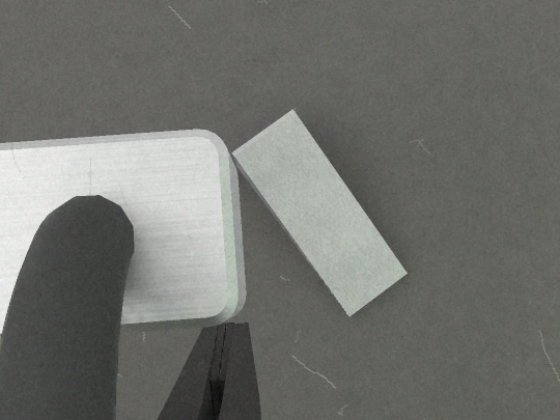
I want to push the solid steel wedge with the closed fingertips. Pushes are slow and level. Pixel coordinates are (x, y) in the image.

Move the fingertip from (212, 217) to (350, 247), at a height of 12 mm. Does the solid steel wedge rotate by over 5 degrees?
Yes

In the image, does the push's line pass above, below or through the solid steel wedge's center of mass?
Below it

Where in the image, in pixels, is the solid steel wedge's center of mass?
(305, 196)

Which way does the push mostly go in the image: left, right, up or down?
right
